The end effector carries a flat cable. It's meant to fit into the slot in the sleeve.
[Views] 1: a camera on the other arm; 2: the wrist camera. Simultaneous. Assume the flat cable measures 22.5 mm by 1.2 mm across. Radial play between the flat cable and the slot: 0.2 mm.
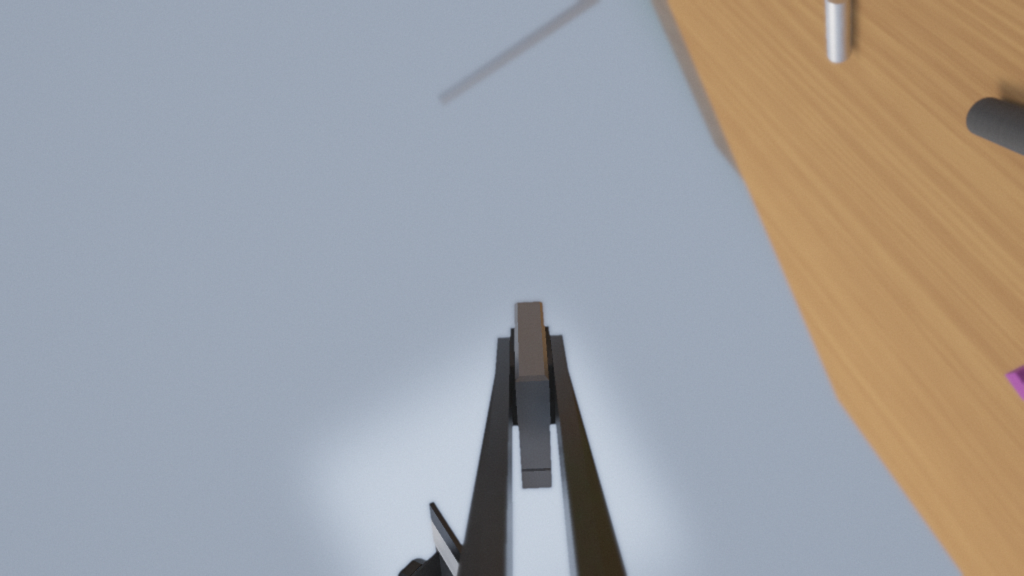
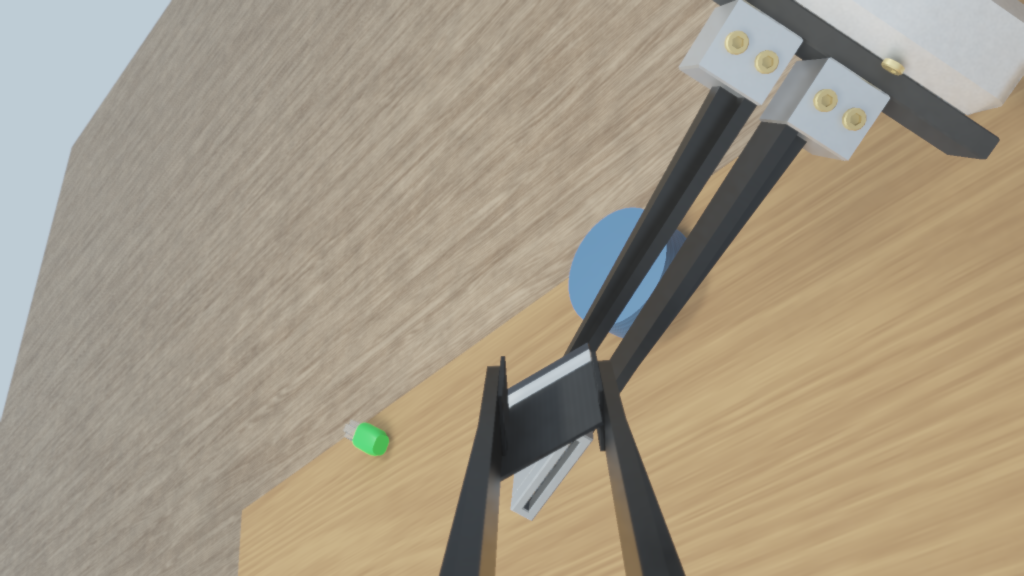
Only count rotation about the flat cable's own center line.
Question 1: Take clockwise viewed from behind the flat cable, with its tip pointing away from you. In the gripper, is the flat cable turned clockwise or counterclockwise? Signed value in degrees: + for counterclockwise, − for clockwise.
29
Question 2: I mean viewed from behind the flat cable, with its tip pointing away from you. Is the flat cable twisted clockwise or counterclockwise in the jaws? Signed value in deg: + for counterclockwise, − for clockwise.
29
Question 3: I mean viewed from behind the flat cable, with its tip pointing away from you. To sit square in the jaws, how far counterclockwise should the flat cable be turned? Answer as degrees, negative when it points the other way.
-29
